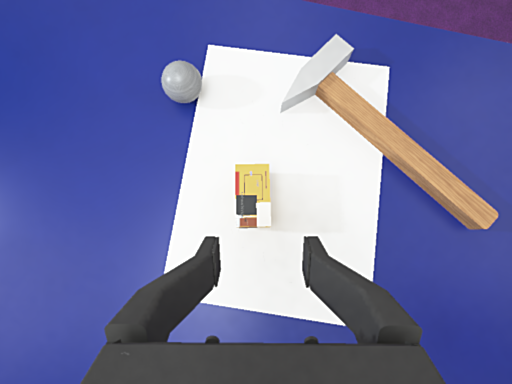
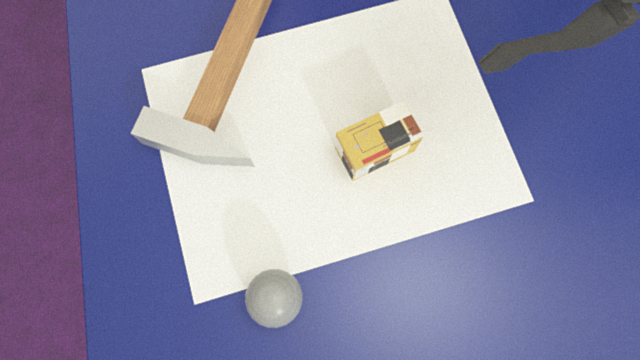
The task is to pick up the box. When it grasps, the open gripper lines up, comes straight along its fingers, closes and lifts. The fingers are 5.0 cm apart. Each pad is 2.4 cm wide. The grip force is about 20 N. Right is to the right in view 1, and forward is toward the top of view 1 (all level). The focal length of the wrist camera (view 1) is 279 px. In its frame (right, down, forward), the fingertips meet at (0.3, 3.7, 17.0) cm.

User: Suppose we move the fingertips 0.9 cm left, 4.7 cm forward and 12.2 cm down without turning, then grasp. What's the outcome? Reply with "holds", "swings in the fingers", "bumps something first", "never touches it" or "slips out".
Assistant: holds

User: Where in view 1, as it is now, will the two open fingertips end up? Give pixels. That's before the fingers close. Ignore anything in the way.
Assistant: (229, 201) and (276, 201)

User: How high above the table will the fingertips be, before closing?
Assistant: 3.1 cm
